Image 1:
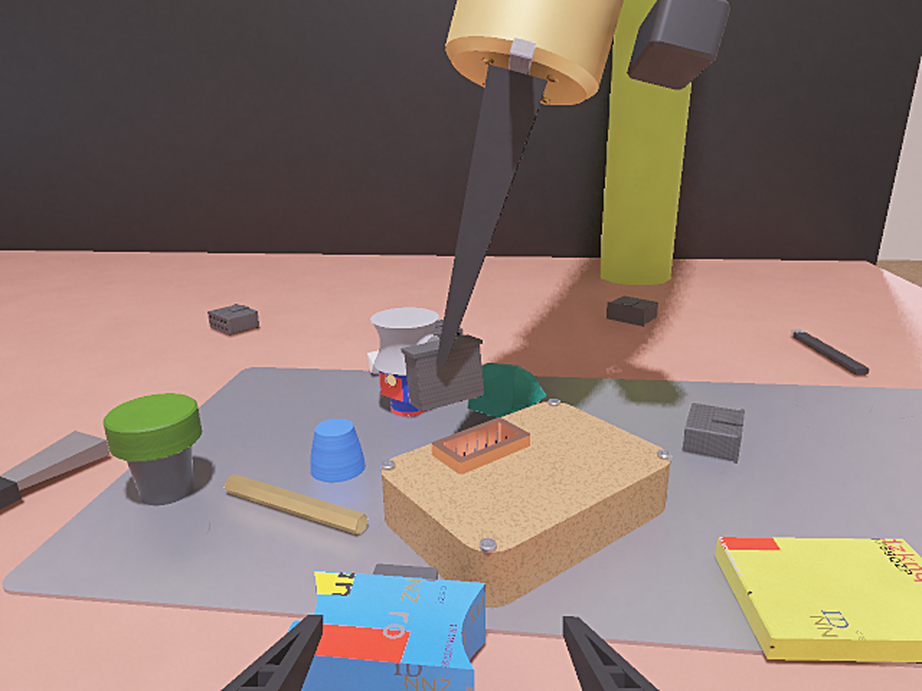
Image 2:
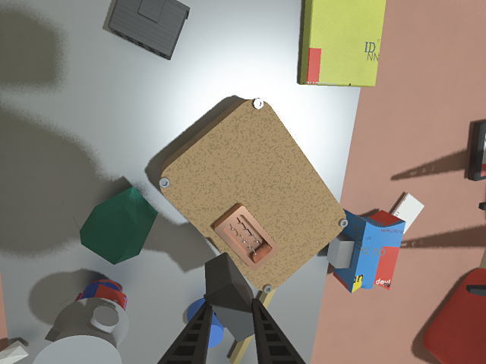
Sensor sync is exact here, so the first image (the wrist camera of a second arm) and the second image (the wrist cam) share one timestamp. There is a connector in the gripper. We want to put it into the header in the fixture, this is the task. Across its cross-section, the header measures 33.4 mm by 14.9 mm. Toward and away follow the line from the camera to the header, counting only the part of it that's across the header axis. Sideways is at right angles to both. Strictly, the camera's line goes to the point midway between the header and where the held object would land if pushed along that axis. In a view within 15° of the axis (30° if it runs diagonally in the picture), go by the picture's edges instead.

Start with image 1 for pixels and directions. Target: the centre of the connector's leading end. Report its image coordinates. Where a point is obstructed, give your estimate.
(447, 399)

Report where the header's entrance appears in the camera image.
(481, 438)

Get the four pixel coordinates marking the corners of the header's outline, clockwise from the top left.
(441, 443), (499, 422), (520, 433), (462, 457)

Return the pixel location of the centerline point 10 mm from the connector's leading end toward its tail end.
(445, 379)

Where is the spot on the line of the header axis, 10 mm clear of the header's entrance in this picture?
(481, 418)

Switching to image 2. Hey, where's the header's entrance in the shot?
(248, 239)

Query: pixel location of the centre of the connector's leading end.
(229, 277)

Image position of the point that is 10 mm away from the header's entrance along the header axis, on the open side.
(253, 247)

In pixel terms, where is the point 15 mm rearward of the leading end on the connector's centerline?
(232, 296)

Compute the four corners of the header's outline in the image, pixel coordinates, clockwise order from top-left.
(222, 229), (241, 213), (273, 249), (255, 264)

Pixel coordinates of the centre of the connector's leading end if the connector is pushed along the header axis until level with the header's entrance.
(224, 265)

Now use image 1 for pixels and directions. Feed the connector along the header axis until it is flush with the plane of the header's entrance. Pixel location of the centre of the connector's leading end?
(448, 423)

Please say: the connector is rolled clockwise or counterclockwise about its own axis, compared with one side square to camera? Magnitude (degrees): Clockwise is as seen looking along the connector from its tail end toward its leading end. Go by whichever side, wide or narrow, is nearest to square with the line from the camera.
24 degrees counterclockwise

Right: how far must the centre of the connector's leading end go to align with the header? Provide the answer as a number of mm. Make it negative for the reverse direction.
15

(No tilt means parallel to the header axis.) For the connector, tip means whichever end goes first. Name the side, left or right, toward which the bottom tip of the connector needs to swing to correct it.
left

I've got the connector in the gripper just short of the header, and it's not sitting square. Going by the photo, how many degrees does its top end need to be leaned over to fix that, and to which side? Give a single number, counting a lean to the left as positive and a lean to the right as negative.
-5°

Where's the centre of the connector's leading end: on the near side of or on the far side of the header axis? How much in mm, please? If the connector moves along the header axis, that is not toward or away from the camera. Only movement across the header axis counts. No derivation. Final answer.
16 mm to the far side

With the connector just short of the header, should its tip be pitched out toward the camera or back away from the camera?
Back away from the camera

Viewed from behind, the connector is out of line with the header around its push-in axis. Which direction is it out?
Clockwise

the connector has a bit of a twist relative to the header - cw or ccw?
cw

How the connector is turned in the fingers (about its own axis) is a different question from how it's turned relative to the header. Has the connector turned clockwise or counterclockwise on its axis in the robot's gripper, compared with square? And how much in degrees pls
29 degrees counterclockwise

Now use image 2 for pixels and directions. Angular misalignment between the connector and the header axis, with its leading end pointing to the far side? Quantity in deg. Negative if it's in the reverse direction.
-2
